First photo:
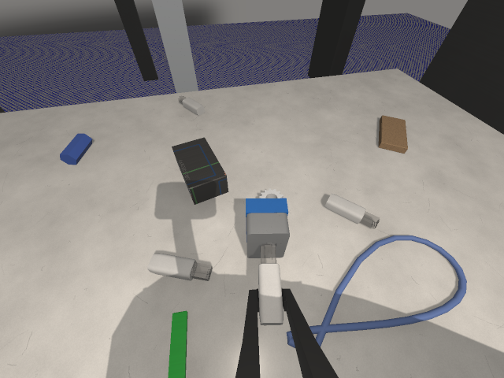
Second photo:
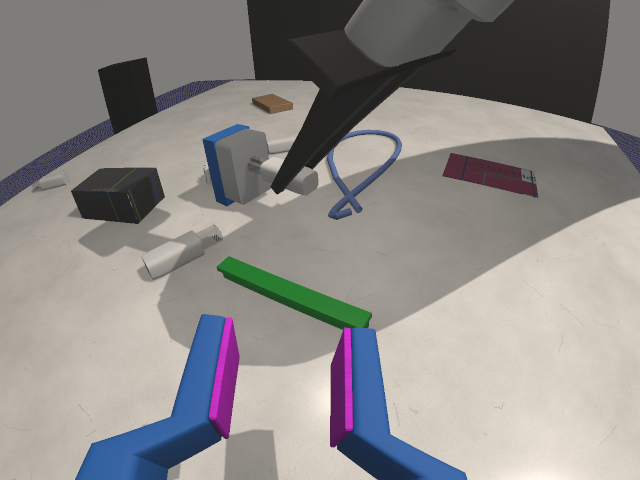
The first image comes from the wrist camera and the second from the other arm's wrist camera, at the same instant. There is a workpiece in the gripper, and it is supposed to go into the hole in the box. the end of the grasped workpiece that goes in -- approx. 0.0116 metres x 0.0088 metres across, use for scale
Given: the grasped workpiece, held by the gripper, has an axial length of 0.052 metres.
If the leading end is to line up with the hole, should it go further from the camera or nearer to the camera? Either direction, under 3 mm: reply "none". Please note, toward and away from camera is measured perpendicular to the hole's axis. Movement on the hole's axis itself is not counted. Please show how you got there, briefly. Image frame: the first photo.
The first photo: leading end at (267, 247), hole at (269, 245)
The second photo: leading end at (254, 163), hole at (254, 163)
Let g be the gap along the axis, d the offset away from the first photo's camera, and s the offset to the right in the first photo
s ≈ -1.2 mm
In the first photo it looks 1.2 mm out along the axis: 0.91 g + 0.41 d = 1.2
In the second photo it looks -0.3 mm across the axis (down is positive): 0.76 d - 0.65 s = -0.3
Solving: g = 2.0 mm, d = -1.4 mm
Answer: none
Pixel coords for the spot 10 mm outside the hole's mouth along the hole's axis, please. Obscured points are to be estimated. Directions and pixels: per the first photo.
(269, 257)
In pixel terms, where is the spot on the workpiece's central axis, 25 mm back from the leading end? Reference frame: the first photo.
(269, 280)
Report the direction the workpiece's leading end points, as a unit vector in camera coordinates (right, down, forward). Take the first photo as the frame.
[-0.01, -0.78, 0.63]
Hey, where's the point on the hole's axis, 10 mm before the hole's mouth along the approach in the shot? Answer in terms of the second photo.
(263, 166)
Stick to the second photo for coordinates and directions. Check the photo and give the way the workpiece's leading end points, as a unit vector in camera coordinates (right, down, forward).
[-0.77, -0.36, 0.52]
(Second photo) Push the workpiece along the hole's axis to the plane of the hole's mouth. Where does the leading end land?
(252, 162)
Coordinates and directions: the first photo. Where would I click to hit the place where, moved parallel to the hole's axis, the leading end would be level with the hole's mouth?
(267, 244)
